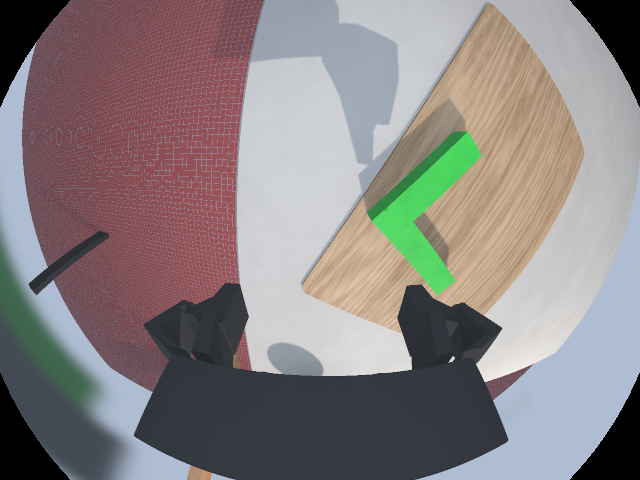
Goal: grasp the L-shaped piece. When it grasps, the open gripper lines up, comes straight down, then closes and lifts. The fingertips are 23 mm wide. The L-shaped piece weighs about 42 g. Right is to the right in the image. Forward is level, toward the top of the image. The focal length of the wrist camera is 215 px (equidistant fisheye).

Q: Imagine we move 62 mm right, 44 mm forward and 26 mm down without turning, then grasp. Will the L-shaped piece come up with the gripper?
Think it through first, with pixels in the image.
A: Open fingertips: (363, 205) and (485, 212)
Their height above the table: 26 mm
Way in: clear.
Between the pads: nothing. They close 10 mm short of it.
Answer: No

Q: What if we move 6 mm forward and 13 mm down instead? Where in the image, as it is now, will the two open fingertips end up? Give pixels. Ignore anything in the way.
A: (249, 278) and (397, 280)

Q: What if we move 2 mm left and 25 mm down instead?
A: (253, 274) and (387, 276)
